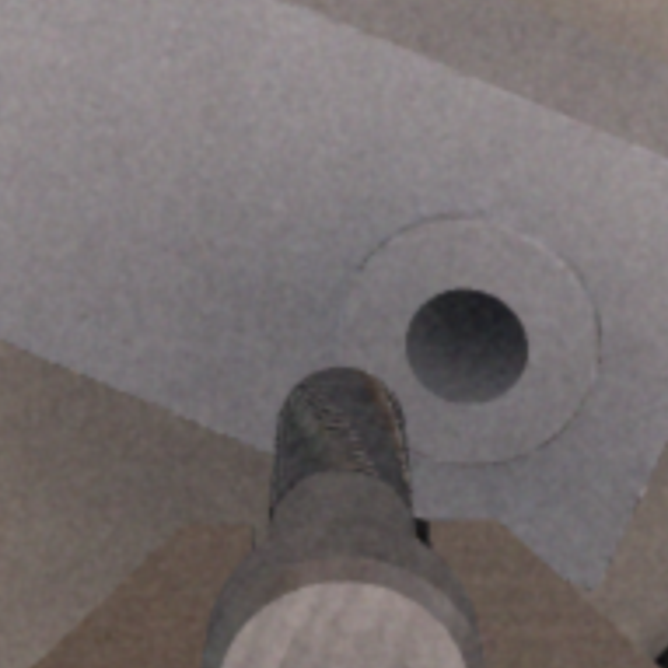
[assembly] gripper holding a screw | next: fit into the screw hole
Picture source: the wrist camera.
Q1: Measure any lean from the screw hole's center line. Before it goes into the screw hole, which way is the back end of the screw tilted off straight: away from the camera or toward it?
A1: The back end is tilted 9.9° toward the camera.

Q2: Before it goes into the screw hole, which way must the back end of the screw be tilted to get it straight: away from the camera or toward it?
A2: The back end must be tilted 9.9° away from the camera.

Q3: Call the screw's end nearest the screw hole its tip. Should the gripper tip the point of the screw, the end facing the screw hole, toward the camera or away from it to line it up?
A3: Toward the camera

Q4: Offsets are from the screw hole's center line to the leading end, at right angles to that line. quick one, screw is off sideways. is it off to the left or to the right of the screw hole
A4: to the left

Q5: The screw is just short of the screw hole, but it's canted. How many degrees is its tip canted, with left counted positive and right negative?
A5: +7.4°

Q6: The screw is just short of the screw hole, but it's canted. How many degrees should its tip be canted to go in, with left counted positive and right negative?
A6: -7.4°

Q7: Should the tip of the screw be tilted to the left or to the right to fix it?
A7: The tip should be tilted to the right.
